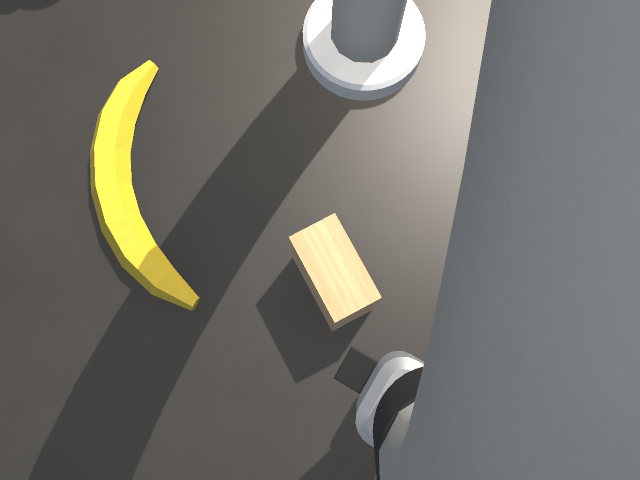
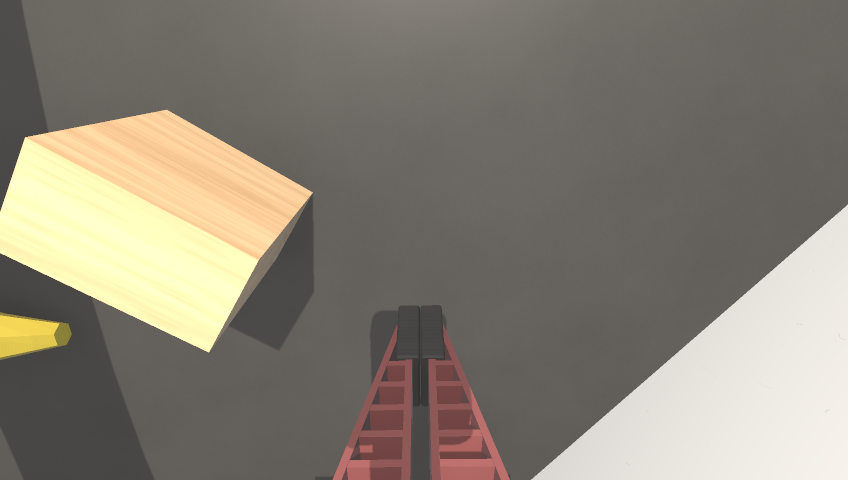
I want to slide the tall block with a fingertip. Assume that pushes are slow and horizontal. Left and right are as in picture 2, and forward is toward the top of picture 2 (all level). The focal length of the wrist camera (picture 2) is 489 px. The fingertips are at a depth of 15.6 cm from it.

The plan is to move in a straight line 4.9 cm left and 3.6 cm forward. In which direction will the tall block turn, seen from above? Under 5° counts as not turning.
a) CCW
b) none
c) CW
a

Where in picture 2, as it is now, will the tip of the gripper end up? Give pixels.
(252, 220)

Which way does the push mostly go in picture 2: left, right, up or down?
left
